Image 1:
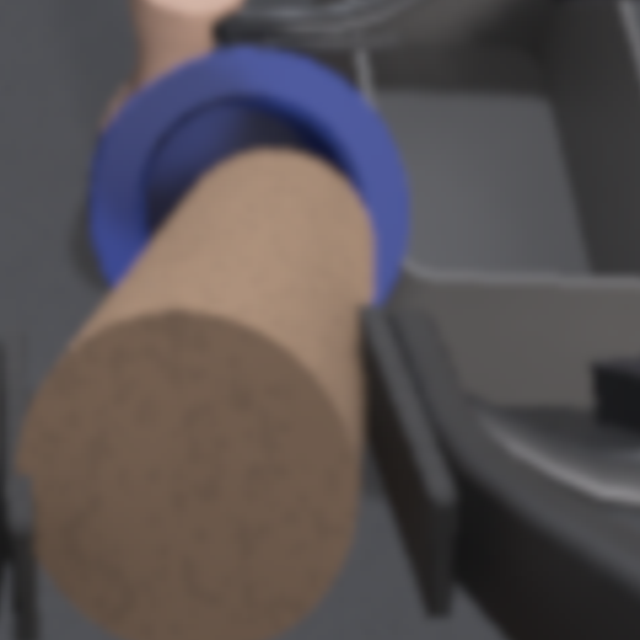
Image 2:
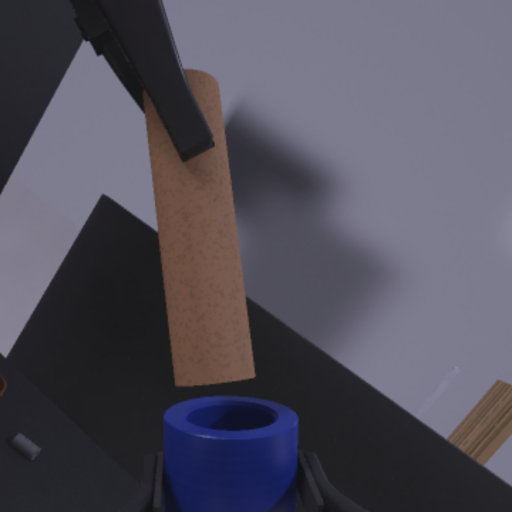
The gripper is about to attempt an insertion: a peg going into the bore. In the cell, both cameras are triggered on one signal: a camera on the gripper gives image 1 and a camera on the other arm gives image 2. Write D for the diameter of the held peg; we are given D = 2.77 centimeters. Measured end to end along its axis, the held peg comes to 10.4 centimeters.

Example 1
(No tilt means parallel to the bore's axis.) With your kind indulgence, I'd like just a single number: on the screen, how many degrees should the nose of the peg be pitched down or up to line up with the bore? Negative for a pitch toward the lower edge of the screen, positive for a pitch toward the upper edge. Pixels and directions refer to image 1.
-7°

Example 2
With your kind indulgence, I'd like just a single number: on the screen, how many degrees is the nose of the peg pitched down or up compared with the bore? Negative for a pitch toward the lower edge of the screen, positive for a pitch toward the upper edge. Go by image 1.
+7°

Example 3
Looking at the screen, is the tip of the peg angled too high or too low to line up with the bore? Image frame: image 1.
Too high

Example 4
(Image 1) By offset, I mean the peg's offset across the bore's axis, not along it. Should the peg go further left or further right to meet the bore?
left

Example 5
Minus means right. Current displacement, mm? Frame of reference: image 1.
-2 mm

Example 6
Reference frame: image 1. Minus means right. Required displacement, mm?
2 mm

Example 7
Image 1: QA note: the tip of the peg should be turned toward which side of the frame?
Left

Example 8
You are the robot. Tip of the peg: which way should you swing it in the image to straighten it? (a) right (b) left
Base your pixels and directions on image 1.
b

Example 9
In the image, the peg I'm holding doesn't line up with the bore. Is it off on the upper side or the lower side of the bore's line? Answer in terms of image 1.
lower
